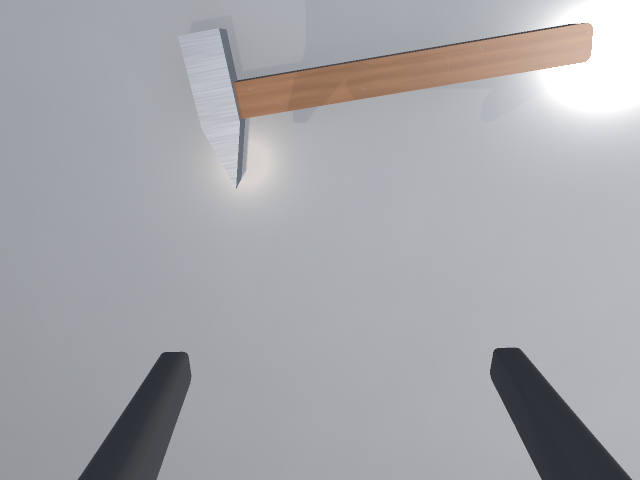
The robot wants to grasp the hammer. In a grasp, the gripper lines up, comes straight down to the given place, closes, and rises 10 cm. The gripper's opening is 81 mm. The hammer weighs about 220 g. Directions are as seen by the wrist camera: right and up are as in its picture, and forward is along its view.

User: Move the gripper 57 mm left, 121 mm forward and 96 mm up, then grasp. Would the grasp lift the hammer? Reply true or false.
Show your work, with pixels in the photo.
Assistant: Open fingertips: (147, 122) and (299, 121)
Their height above the table: 9 mm
Way in: clear.
The fingers overlap it by 11 mm from their tips.
Width at the pads: 23 mm
Once gripped, the pads press on it about 10° from head-on.
Weight: about 220 g
Center of mass: (243, 94), 14 mm horizontally from the middle of where it's gripped
The pads can hold that.
Answer: true

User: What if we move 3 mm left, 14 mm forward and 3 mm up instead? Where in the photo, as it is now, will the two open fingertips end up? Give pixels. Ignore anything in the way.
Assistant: (192, 343) and (463, 340)

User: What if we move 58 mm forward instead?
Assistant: (231, 325) and (436, 323)

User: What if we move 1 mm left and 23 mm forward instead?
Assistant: (207, 346) and (460, 343)
